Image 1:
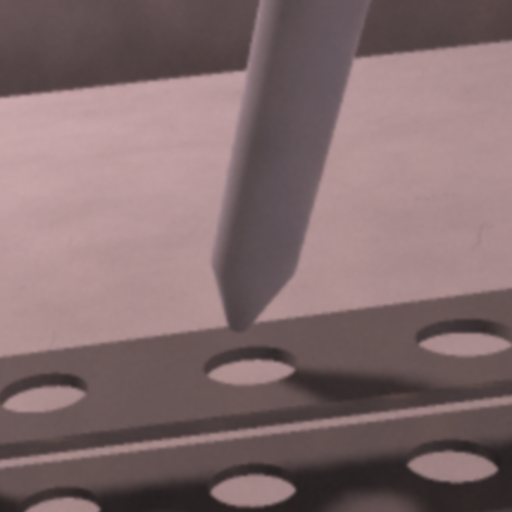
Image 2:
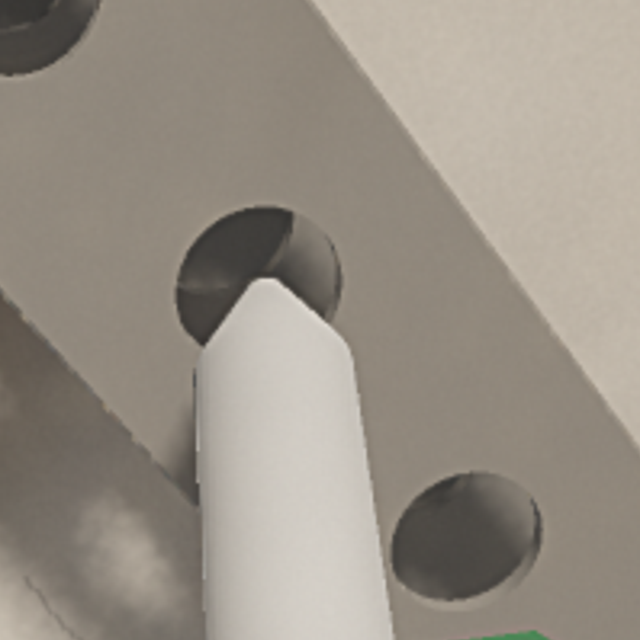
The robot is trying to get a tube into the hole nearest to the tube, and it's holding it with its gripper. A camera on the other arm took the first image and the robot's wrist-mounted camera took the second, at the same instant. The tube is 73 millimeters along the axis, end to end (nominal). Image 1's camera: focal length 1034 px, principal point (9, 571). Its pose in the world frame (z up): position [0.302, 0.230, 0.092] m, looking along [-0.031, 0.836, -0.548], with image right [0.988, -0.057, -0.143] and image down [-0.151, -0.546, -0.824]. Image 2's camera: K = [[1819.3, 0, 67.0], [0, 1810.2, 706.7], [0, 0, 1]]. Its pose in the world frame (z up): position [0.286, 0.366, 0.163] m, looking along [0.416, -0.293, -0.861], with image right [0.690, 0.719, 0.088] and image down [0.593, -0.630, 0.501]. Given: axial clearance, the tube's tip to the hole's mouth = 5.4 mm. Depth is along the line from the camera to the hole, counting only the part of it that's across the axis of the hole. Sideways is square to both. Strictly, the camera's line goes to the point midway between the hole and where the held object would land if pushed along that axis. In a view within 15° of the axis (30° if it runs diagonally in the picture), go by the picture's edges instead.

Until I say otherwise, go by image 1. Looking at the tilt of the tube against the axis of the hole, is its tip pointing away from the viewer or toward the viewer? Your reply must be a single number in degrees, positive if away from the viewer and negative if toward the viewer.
+14
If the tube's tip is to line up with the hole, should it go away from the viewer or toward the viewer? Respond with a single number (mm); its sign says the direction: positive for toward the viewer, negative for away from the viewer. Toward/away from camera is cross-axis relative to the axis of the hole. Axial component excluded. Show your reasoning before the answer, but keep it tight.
Image 1: tip at (237, 326), hole at (250, 364)
Image 2: tip at (265, 293), hole at (259, 290)
Let g be the gap along the axis, d the offset away from image 1's camera, and s the offset to the right in image 1
s ≈ -1.5 mm
In image 1 it looks 5.0 mm out along the axis: 0.92 g + 0.4 d = 5.0
In image 2 it looks 0.3 mm across the axis (right is positive): 1.0 d - 0.03 s = 0.3
Solving: g = 5.3 mm, d = 0.3 mm
=> +0.3
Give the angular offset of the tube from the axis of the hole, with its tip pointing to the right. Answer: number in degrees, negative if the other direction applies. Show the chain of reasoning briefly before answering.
Tip at (237, 326)
30 mm back along its center line: (292, 93)
If it were straight, that would be at (232, 73)
The difference has a component of 59.3 px to the right
At about 9.4 px/mm, that's 59.3 / 9.4 = 6.3 mm
Its back end leans asin(6.3 / 30) = 12° that way, so its tip points to the left
=> -12
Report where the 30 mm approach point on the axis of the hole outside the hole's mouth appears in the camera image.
(246, 122)
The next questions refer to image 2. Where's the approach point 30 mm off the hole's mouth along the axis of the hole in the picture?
(350, 445)
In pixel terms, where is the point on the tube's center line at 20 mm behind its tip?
(283, 481)
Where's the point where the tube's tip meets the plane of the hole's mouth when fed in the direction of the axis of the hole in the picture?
(251, 271)
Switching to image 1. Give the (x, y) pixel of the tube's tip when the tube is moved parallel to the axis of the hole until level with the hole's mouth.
(238, 365)
